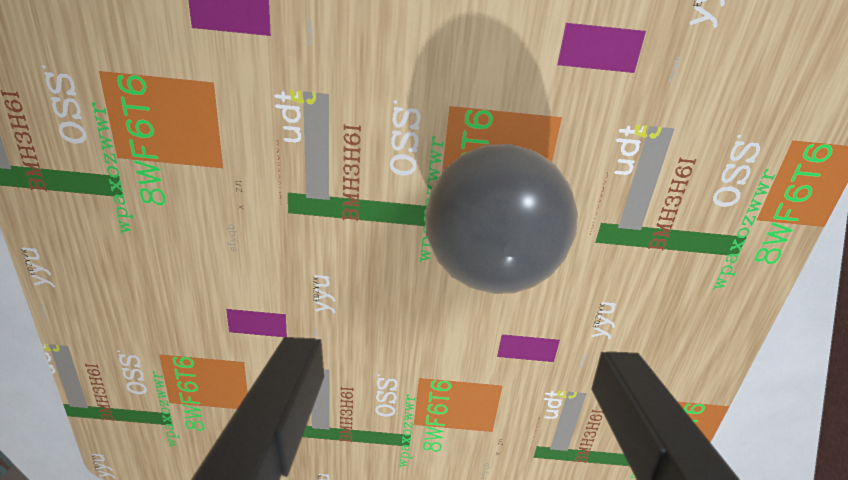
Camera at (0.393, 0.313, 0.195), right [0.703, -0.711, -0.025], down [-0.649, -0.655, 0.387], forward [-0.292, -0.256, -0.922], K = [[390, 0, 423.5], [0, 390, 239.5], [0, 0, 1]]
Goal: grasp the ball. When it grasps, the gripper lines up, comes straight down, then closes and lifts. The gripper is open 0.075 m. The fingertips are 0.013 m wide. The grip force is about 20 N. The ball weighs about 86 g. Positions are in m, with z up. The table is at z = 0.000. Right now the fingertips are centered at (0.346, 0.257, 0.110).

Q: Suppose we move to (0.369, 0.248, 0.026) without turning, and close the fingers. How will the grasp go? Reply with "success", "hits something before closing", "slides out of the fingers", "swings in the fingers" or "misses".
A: success
